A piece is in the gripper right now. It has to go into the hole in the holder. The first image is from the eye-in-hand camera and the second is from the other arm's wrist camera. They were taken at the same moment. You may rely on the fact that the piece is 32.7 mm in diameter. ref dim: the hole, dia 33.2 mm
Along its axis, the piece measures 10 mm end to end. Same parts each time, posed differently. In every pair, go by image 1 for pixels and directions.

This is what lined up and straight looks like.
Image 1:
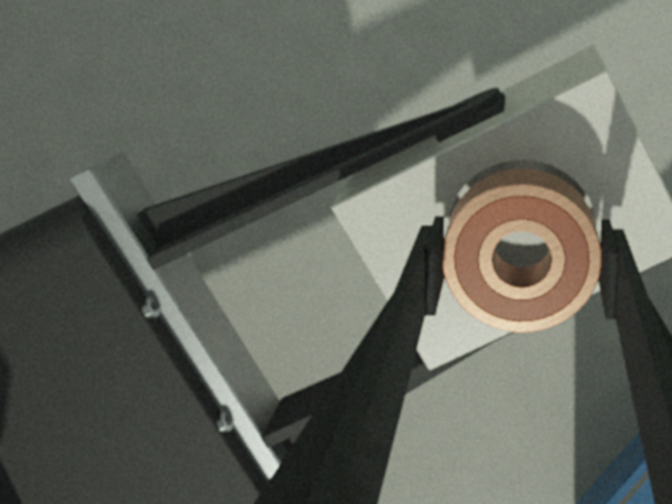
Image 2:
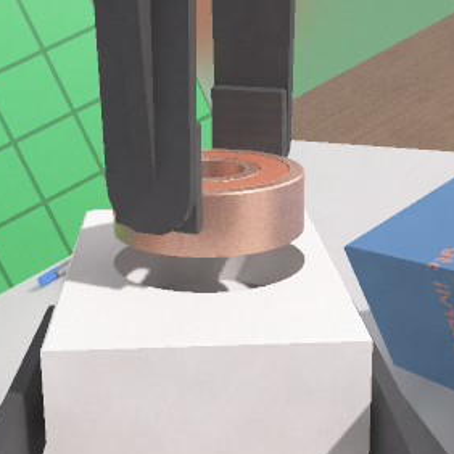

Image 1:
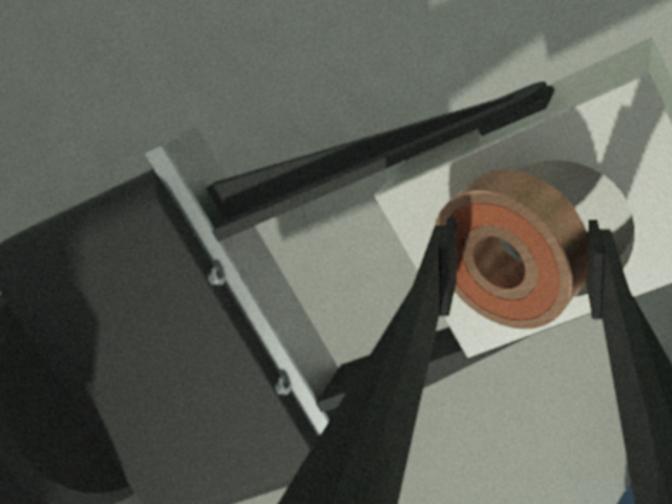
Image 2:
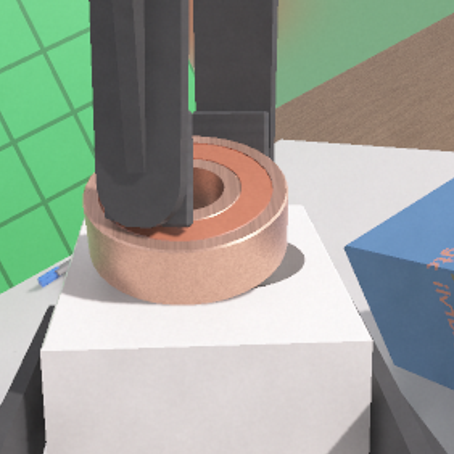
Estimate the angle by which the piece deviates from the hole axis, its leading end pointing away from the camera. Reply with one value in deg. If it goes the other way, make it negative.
-13
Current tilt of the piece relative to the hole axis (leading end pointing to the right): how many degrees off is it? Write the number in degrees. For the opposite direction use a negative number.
15
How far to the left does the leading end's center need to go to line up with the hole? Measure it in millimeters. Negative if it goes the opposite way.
-7.1
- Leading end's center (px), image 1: [522, 238]
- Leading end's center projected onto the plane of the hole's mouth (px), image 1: [526, 227]
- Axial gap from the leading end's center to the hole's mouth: 5.6 mm

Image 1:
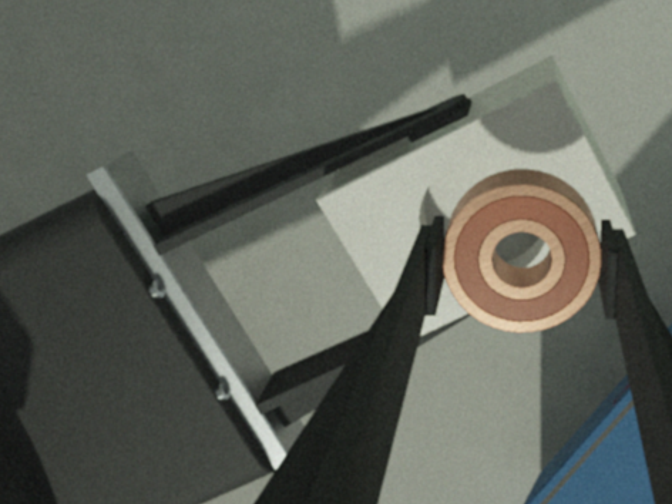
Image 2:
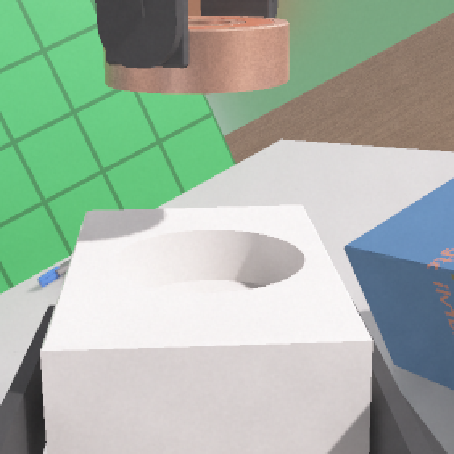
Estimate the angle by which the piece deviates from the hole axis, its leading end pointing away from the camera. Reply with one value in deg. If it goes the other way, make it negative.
0
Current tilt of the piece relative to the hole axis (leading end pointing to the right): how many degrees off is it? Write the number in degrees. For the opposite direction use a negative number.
0
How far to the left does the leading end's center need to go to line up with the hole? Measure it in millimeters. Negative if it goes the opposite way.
9.2
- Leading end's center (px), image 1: [522, 240]
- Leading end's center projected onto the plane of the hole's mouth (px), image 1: [523, 196]
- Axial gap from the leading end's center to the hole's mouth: 29.4 mm
